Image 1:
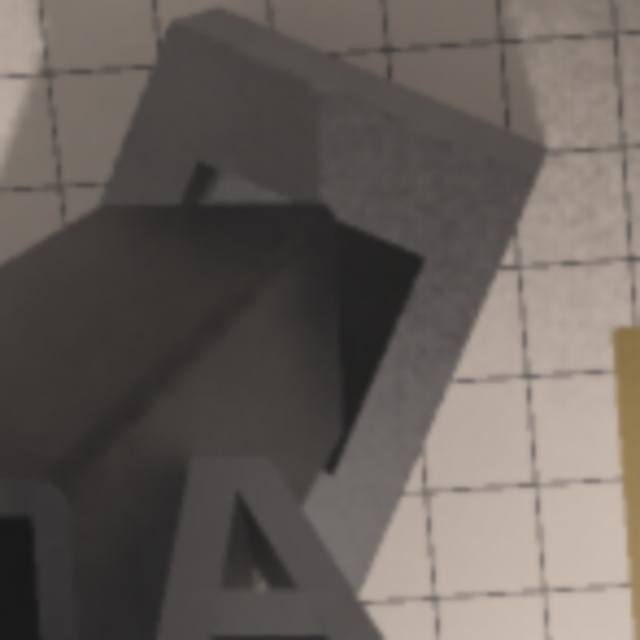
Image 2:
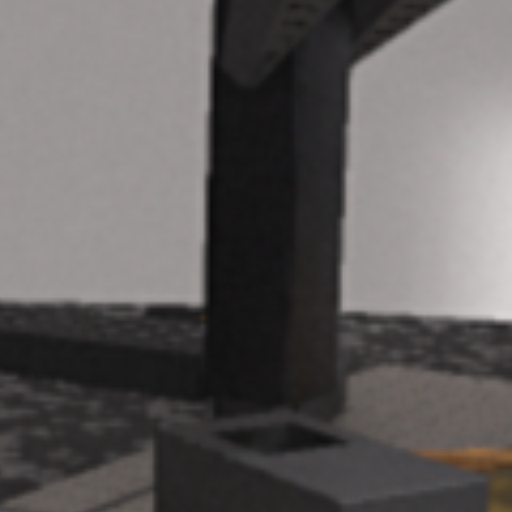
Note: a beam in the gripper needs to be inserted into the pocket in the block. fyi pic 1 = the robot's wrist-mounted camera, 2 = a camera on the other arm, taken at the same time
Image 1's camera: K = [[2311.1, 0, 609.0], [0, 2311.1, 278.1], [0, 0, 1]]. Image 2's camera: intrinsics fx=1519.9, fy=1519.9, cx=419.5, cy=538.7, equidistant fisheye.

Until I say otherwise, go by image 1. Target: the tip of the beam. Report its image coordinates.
[216, 325]

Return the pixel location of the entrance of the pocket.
[266, 320]

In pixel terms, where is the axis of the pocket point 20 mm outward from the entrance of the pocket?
[225, 368]

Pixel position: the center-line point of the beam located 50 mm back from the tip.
[66, 481]

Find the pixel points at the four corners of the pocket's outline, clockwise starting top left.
[197, 160], [426, 257], [333, 476], [108, 382]

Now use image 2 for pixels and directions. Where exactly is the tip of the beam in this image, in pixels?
[269, 393]

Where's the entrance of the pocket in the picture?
[280, 438]

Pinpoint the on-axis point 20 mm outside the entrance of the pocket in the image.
[283, 337]

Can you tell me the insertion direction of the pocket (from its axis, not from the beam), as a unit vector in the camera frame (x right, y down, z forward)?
[-0.05, 0.96, 0.29]

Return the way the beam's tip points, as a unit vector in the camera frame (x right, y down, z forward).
[-0.05, 0.96, 0.29]

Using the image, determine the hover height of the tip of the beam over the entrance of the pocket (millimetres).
9.3 mm

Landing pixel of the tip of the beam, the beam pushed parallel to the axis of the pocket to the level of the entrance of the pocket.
[267, 439]

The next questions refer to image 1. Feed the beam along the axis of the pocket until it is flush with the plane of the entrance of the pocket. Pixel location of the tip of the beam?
[235, 305]

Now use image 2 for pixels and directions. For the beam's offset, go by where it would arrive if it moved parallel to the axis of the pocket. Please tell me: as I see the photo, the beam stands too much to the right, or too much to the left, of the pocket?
Too much to the left

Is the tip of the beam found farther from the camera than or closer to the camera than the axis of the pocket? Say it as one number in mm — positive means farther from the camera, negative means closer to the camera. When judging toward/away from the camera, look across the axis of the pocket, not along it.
-1.6

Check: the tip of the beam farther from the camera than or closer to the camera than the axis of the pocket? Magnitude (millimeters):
Closer, 1.6 mm

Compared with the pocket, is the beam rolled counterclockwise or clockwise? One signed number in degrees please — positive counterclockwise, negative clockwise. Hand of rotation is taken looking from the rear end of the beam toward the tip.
24

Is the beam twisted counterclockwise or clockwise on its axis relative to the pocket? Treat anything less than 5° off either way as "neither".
Counterclockwise

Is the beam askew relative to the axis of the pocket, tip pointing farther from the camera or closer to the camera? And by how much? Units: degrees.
0°

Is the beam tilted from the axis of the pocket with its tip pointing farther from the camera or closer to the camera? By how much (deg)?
0°

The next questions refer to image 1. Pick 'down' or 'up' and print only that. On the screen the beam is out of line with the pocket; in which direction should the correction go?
down

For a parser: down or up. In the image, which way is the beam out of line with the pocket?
up
